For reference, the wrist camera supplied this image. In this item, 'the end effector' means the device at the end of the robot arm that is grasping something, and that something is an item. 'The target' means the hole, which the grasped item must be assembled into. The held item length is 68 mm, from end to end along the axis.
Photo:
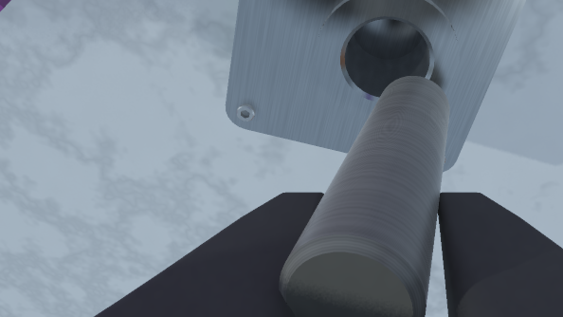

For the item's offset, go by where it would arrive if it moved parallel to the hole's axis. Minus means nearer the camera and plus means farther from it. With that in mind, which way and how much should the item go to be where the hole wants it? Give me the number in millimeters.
-10.2 mm
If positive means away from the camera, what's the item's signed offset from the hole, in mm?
+10.2 mm
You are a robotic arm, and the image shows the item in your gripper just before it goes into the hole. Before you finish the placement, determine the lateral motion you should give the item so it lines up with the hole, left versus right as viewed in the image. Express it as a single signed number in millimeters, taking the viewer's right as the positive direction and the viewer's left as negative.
-6.1 mm
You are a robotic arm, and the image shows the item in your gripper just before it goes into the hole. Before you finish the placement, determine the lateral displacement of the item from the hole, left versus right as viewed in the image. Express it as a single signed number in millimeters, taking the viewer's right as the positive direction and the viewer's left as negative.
+6.1 mm
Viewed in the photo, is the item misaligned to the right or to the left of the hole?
Right
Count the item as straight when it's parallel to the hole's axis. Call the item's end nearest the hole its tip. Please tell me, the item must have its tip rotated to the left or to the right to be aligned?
To the left.
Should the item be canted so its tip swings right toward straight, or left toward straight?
Left
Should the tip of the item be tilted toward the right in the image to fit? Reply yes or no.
no
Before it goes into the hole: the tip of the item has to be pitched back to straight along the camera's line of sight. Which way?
Toward the lens
